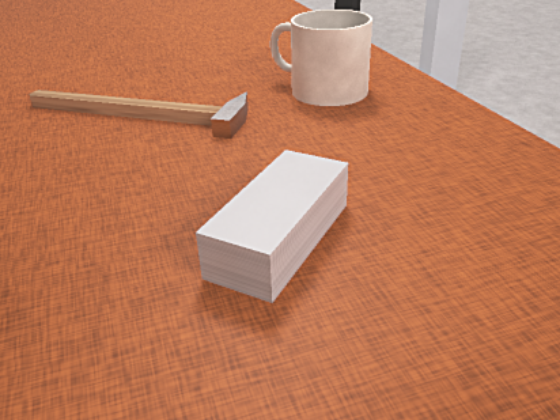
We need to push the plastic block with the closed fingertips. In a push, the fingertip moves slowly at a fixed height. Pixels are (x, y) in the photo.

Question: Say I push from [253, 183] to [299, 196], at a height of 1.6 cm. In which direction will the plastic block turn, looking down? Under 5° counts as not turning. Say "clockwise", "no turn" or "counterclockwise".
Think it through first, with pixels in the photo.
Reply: In the photo, it goes mostly right.
The center of mass is at [279, 217].
The push's line passes above the center of mass.
Pushing right, above the center of mass, turns it clockwise.
Answer: clockwise
